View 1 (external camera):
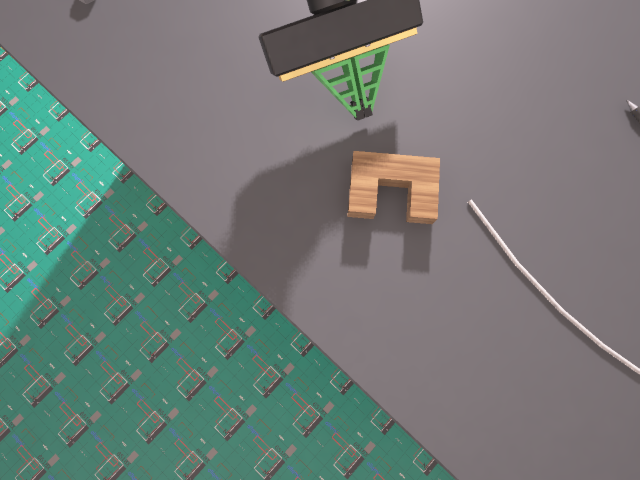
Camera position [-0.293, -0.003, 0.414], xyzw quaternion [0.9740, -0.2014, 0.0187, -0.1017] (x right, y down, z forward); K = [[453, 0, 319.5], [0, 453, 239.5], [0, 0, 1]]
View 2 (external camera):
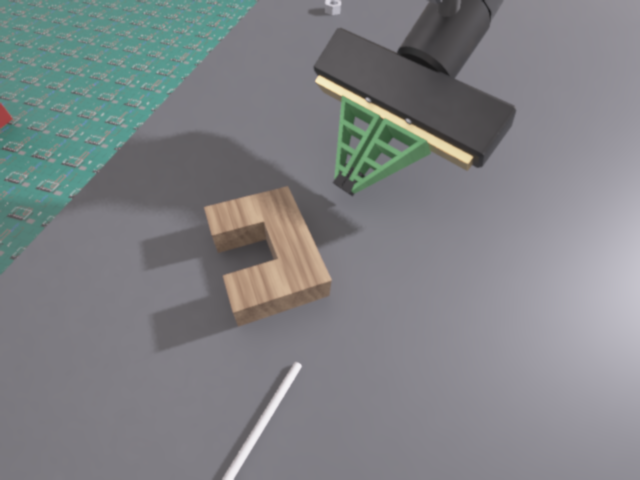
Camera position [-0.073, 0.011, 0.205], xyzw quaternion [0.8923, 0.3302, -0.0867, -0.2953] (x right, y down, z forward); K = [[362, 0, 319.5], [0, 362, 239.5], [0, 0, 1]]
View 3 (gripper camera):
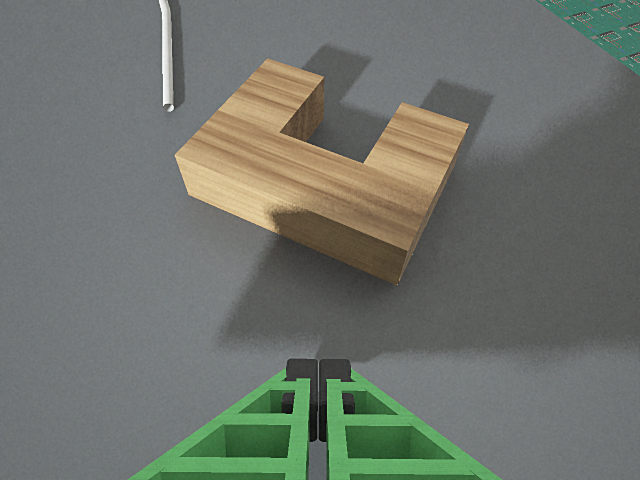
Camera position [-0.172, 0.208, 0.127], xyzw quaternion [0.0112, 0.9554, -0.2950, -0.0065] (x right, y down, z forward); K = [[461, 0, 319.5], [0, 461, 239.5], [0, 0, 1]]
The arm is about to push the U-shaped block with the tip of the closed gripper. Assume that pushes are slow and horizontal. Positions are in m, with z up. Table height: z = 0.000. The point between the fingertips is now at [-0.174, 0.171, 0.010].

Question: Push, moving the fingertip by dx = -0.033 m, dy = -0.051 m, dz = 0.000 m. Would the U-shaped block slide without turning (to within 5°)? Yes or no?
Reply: No

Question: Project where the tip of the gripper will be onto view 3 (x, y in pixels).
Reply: [418, 216]

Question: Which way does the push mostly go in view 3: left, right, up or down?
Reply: up

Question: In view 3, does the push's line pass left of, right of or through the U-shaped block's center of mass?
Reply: Right of it
